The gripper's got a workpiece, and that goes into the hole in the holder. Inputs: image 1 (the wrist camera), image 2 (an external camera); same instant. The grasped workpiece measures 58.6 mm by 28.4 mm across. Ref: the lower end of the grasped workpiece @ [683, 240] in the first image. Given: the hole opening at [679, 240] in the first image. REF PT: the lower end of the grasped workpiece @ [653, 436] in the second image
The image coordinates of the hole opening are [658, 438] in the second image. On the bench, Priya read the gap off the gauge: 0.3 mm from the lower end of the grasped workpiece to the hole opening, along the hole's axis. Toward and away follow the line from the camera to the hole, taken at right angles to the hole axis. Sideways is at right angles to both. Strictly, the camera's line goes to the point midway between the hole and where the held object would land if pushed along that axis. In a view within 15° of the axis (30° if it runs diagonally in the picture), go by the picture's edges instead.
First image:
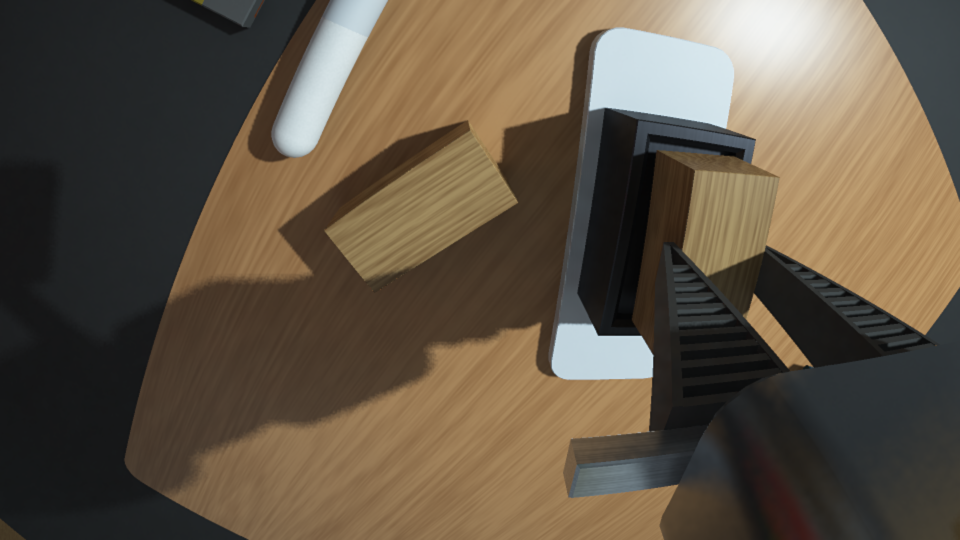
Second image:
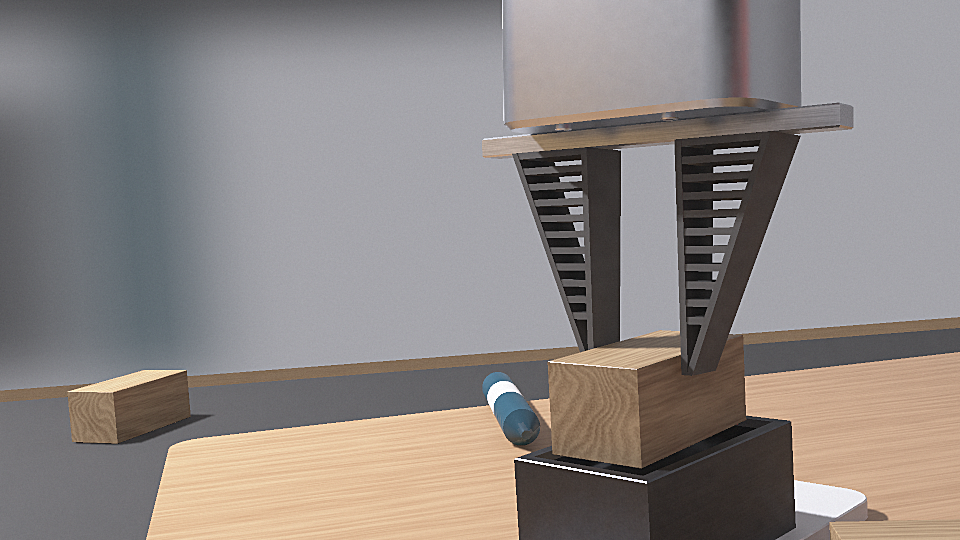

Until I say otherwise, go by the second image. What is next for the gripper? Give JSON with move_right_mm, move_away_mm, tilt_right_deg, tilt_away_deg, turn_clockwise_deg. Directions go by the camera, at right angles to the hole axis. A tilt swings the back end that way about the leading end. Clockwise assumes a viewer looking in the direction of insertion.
{"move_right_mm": 1.2, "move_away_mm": -0.7, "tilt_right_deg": 0, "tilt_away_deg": 0, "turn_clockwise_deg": 3}
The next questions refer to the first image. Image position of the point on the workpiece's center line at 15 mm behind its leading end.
[703, 259]
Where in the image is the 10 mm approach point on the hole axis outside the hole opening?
[692, 252]
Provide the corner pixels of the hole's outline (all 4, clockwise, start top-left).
[652, 140], [739, 154], [697, 322], [617, 322]
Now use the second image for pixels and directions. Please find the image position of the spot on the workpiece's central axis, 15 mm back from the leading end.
[651, 385]
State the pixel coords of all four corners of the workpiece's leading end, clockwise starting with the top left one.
[552, 454], [663, 410], [746, 420], [641, 468]
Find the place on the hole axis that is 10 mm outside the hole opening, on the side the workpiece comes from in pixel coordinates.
[656, 403]
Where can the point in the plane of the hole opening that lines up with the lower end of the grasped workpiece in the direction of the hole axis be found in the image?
[653, 438]
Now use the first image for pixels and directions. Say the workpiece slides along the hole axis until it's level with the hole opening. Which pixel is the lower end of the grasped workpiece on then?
[683, 240]
